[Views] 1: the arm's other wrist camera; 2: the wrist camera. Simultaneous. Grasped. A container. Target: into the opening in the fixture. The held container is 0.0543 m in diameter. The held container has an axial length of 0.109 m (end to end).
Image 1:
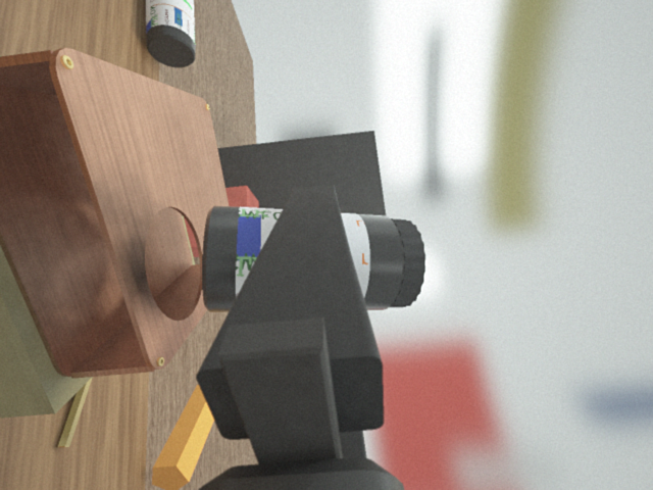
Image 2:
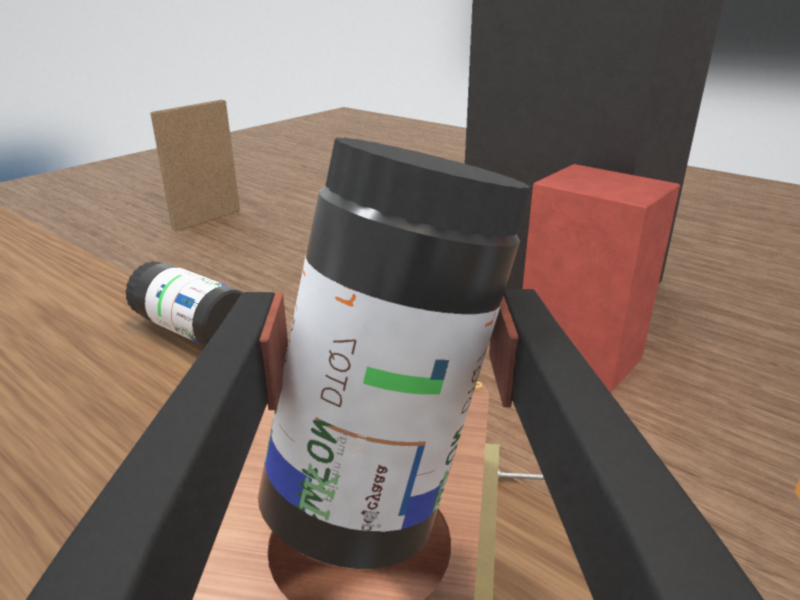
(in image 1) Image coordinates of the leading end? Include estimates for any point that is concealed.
(209, 258)

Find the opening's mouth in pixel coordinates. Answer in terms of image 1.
(179, 263)

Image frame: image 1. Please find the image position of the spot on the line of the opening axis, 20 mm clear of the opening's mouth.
(215, 259)

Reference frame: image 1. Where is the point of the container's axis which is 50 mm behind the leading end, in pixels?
(305, 260)

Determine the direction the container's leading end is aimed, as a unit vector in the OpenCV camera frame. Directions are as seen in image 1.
[-0.97, -0.03, -0.23]

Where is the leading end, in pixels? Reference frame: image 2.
(344, 510)

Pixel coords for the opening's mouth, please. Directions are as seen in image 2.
(359, 539)

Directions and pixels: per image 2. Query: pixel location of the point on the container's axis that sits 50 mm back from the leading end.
(381, 365)

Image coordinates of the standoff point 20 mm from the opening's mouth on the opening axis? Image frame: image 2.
(357, 495)

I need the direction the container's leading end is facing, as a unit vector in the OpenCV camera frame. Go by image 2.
[-0.23, 0.93, 0.30]

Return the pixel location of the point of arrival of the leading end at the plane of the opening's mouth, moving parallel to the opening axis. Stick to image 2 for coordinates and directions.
(347, 552)

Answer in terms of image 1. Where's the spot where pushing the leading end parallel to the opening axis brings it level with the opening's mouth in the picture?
(173, 261)

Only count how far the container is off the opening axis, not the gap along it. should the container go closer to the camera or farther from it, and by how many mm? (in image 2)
farther from the camera, 4.7 mm

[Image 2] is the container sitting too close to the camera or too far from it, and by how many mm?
too close to the camera, 4.7 mm

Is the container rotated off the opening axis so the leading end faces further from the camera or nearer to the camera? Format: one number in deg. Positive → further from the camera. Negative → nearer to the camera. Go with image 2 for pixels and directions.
-9

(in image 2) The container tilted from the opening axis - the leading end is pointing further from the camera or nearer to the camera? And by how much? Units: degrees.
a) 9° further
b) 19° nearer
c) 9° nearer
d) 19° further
c

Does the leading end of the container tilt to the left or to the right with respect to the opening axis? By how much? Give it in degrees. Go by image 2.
left, 15°

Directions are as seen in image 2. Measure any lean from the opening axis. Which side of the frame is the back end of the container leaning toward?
Right
